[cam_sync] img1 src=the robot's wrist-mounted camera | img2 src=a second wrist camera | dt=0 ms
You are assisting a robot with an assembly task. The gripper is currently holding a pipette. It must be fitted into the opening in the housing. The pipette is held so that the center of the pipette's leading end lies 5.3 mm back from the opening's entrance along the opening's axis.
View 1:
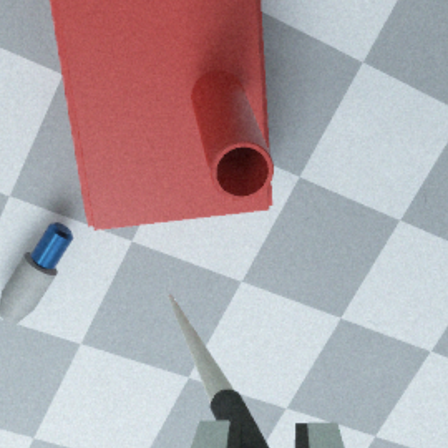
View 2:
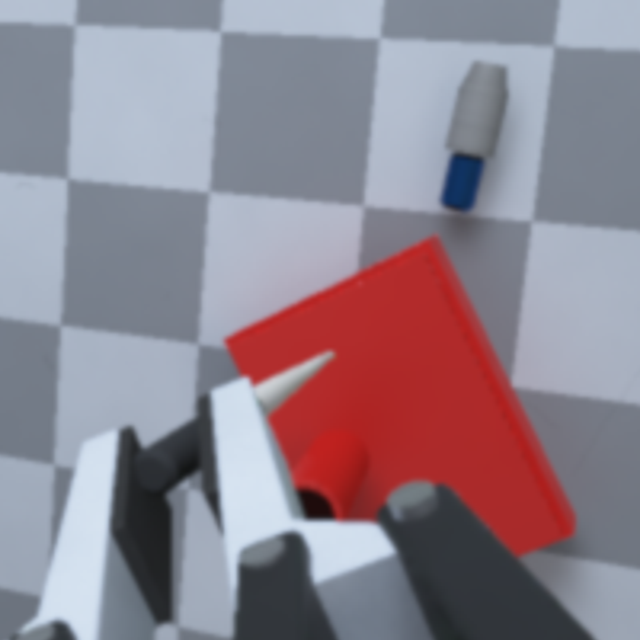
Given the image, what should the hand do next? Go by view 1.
Swing the pipette's back end 10 degrees left, pivoting on its tip. Move the pipette 22.9 mm right and 25.6 mm towards the camera. Then guide it straight in.
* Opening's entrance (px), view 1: (242,172)
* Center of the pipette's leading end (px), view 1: (170,296)
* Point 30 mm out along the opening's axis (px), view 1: (260,228)
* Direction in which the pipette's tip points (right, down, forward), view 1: [-0.31, -0.49, 0.82]
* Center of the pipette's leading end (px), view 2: (331,354)
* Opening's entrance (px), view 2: (305,517)
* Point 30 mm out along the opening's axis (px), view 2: (279,561)
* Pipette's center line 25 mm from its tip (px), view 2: (288,382)
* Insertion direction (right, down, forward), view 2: [0.26, -0.13, 0.96]
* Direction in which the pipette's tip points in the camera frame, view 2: [0.42, -0.19, 0.89]
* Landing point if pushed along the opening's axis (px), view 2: (334,351)
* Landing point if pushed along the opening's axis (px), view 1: (168,286)
